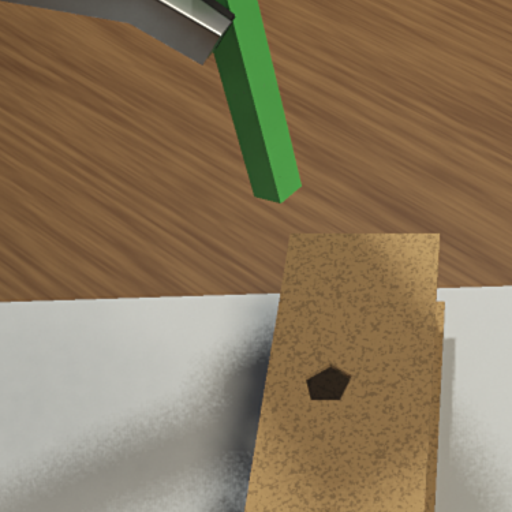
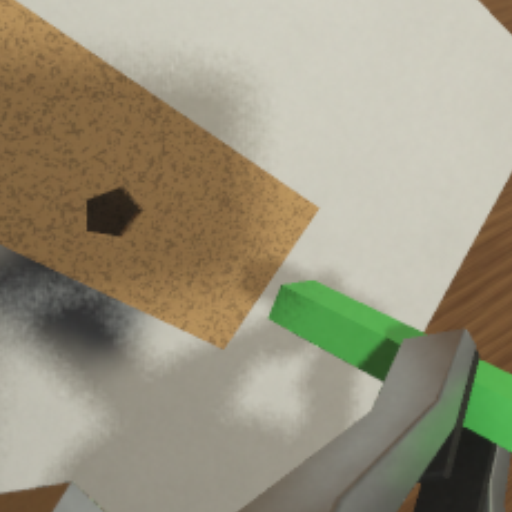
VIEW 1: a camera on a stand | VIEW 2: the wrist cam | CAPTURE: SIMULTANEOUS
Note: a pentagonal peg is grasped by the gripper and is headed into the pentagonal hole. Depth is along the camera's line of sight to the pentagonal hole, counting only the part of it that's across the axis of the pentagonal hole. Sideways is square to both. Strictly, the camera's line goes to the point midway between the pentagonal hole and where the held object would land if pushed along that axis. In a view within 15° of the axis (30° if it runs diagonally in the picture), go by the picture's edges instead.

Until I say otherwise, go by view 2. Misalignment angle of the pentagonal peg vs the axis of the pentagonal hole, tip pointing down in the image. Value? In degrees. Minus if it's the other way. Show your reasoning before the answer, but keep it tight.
Tip at (293, 304)
50 mm back along its center line: (457, 388)
If it were straight, that would be at (464, 380)
The difference has a component of 9.9 px down in the image
At about 6.36 px/mm, that's 9.9 / 6.36 = 1.6 mm
Its tail end leans asin(1.6 / 50) = 2° that way, so its tip points up in the image
=> -2

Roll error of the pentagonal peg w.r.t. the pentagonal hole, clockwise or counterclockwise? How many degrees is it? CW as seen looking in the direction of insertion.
clockwise, 20°
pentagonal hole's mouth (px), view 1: (327, 382)
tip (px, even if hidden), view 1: (277, 188)
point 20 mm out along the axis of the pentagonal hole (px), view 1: (318, 339)
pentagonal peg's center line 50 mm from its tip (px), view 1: (231, 12)
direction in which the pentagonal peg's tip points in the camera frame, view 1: [0.05, 0.67, 0.74]
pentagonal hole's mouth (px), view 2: (112, 213)
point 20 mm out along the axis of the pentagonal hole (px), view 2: (152, 231)
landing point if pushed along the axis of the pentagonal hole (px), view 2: (108, 221)
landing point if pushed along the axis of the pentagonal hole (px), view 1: (320, 383)

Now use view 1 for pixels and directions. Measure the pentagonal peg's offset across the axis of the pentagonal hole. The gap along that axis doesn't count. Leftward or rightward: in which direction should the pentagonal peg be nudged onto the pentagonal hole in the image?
Rightward
